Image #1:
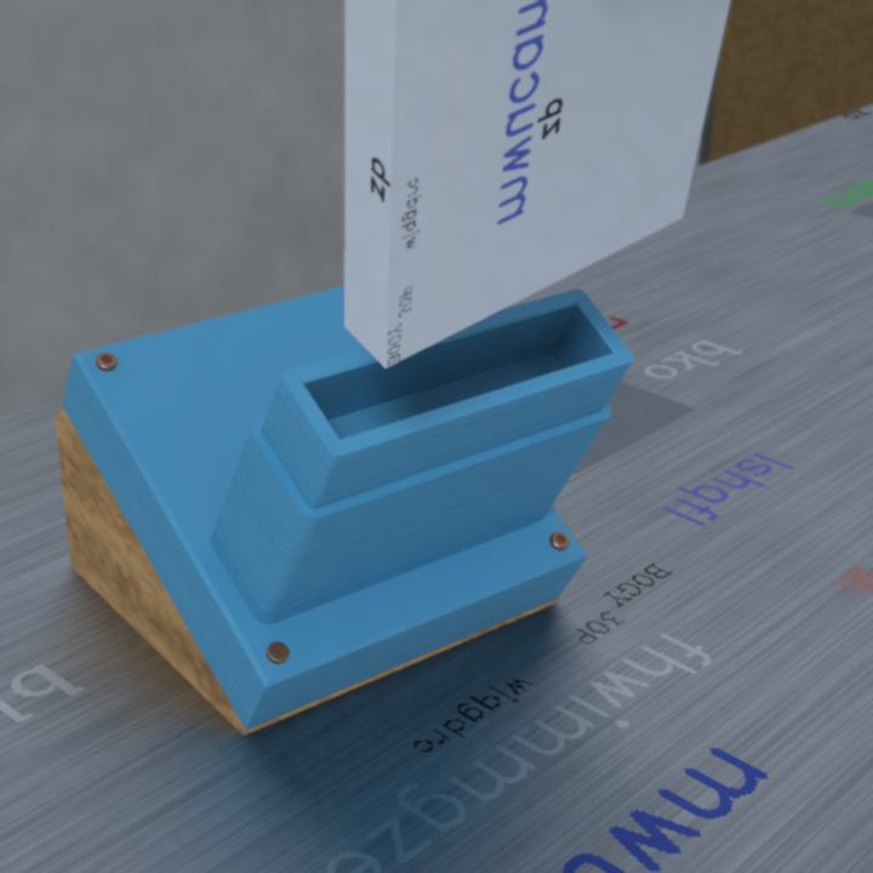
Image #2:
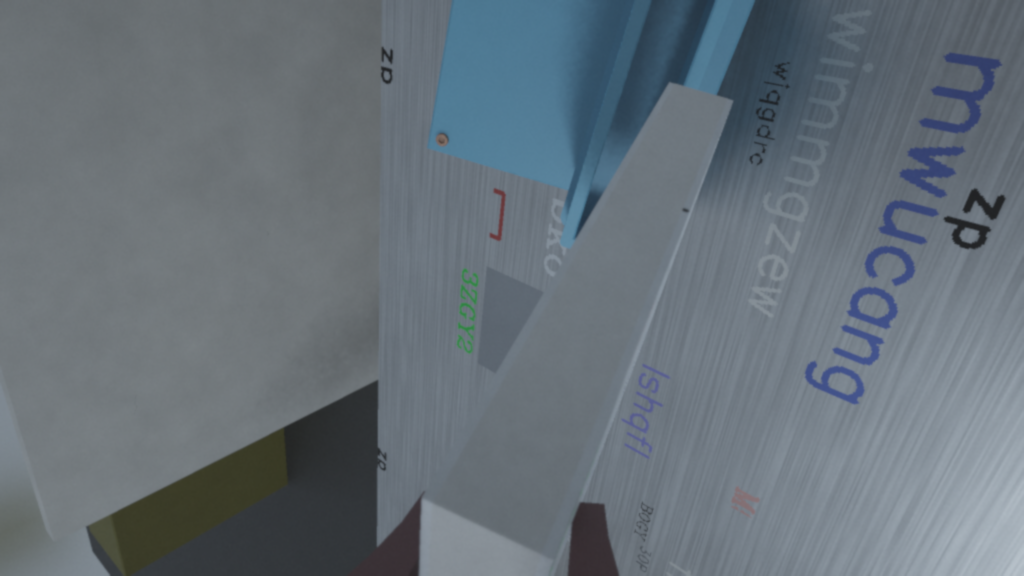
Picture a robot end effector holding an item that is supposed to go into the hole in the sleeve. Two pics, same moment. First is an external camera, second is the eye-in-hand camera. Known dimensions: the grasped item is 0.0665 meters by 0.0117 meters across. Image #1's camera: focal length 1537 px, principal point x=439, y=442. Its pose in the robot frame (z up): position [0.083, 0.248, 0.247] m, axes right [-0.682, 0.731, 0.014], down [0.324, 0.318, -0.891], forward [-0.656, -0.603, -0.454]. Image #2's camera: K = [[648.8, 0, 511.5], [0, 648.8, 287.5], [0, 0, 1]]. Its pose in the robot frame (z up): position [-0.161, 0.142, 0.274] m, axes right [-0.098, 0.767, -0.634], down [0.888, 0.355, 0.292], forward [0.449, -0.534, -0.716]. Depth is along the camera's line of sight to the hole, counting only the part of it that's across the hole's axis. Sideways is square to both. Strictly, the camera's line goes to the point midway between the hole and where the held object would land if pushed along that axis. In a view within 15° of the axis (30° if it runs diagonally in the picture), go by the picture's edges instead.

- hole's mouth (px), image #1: x=467, y=365
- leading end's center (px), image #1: x=520, y=270
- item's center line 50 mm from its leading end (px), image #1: x=549, y=24
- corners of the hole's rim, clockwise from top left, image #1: x=304, y=381, x=577, y=303, x=614, y=351, x=340, y=437
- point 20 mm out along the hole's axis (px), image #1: x=501, y=298
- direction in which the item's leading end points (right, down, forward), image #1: [-0.05, 0.65, 0.76]
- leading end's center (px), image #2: x=652, y=236
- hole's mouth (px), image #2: x=637, y=131
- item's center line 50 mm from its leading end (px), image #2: x=577, y=405
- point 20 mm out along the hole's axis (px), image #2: x=635, y=157
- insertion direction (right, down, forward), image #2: [0.19, -0.50, 0.84]
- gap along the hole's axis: 0.0387 m
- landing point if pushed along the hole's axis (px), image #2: x=653, y=172
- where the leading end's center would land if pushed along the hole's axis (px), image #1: x=451, y=406
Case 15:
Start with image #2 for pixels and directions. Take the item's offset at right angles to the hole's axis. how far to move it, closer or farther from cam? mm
closer, 10.9 mm
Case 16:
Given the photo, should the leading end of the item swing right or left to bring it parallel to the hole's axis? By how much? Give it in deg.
left, 12.9 deg
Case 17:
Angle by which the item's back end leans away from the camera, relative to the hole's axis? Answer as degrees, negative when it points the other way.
+8.5
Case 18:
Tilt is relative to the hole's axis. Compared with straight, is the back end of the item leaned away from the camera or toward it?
Away from the camera
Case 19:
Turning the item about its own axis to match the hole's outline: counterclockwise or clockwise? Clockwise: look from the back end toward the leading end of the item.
clockwise
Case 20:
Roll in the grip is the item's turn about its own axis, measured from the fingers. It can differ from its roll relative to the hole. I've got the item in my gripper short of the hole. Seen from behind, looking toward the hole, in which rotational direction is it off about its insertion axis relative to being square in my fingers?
Clockwise
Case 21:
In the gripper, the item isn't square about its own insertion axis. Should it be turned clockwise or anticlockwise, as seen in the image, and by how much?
anticlockwise, 10.3°
